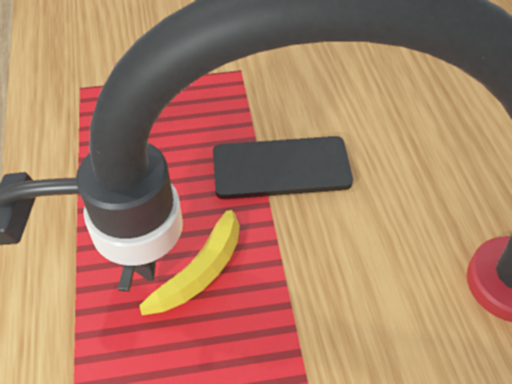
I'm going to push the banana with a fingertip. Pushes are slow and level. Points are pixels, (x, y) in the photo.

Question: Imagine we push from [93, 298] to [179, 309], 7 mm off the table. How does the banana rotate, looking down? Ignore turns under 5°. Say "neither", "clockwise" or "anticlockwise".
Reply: anticlockwise
